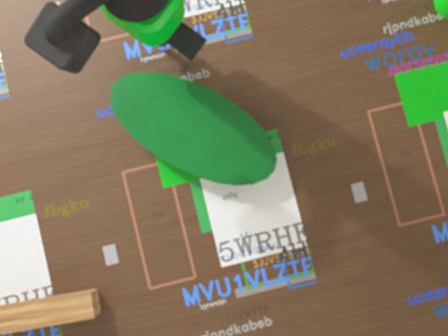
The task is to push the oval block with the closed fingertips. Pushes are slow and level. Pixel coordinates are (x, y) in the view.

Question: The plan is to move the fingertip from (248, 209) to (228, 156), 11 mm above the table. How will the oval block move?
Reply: It slides, and turns counterclockwise by about 15° (seen from above).
